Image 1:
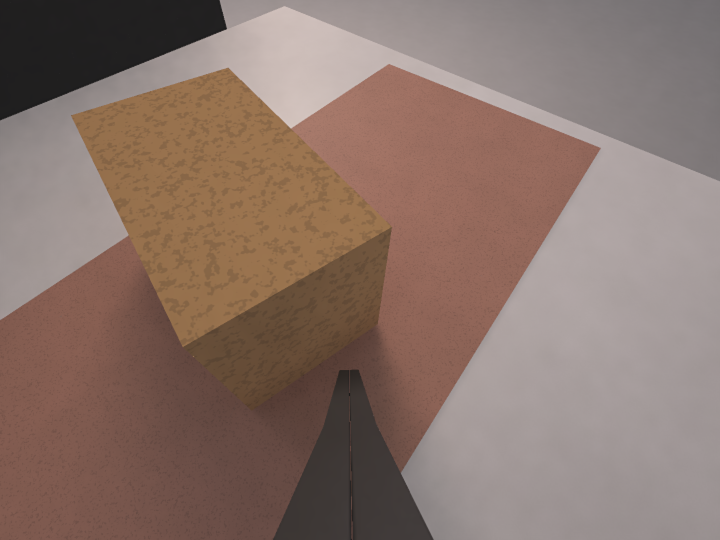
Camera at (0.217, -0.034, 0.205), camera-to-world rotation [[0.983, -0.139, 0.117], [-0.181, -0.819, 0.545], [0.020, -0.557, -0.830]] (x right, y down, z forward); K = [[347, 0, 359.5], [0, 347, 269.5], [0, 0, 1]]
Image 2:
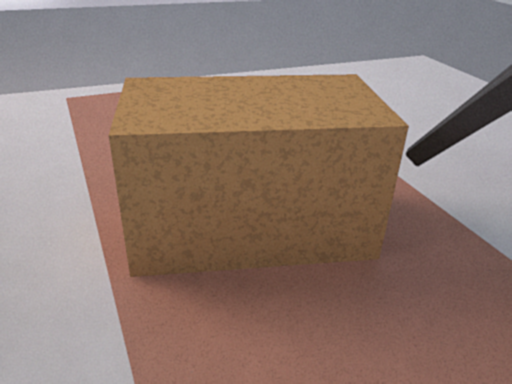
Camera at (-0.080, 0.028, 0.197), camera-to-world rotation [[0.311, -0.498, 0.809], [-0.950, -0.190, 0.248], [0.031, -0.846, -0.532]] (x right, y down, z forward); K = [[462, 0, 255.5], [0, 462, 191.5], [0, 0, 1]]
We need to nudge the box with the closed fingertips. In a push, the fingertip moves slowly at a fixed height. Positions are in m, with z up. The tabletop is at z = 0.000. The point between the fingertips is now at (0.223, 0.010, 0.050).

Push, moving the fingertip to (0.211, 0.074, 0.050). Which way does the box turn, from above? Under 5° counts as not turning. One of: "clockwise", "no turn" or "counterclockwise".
counterclockwise

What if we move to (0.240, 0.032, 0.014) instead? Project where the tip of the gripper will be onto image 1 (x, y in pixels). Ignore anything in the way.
(372, 357)

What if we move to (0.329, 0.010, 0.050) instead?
(567, 343)

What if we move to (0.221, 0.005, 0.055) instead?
(346, 391)

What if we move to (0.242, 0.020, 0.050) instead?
(385, 353)

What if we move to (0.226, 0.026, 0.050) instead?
(350, 347)

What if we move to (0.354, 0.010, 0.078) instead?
(655, 308)

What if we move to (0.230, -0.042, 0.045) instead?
(390, 520)

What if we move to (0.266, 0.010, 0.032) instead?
(433, 377)
